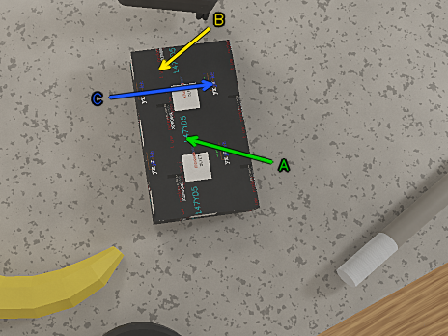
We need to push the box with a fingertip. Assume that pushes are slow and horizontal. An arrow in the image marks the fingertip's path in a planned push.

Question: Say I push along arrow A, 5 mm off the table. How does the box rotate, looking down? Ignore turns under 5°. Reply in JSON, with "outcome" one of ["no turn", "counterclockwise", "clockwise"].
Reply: {"outcome": "clockwise"}
